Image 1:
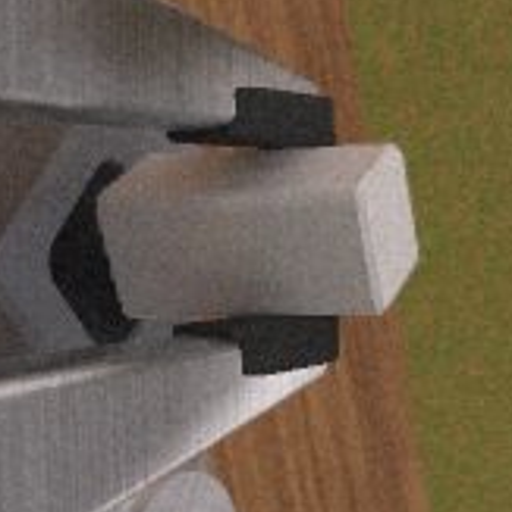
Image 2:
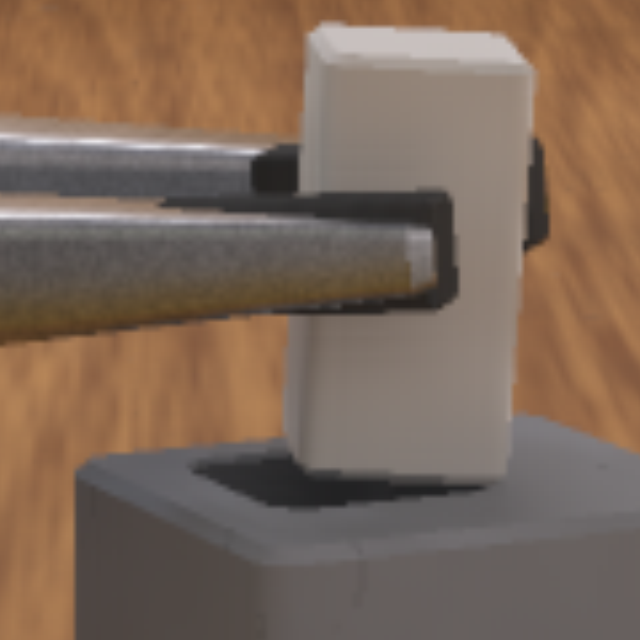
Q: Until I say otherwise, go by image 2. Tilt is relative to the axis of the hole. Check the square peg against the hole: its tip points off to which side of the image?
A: Left
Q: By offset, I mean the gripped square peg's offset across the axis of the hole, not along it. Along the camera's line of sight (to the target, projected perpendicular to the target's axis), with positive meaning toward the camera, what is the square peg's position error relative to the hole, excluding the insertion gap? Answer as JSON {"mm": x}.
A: {"mm": -2}
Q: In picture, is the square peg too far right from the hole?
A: Yes
